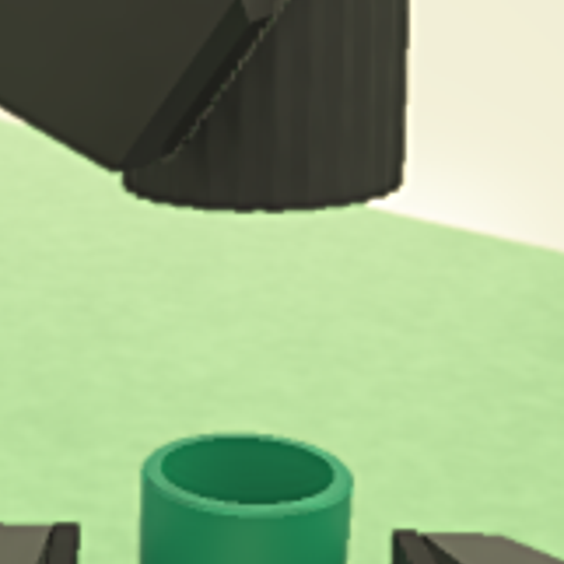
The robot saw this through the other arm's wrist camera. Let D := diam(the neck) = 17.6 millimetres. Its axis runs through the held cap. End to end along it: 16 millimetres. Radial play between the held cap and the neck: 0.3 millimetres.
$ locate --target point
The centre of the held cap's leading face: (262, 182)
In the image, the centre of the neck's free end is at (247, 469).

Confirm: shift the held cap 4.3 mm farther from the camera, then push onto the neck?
Not yet. That move goes the wrong way. Swing the held cap's rear end 3 deg right, pivoting on its leading end. Shift the held cap 4.3 mm closer to the camera. Then slide it straight on.
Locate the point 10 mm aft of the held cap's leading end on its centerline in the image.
(262, 55)
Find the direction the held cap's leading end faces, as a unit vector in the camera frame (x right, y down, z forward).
[0.02, 0.94, 0.34]
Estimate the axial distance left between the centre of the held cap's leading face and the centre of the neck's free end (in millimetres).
23.0
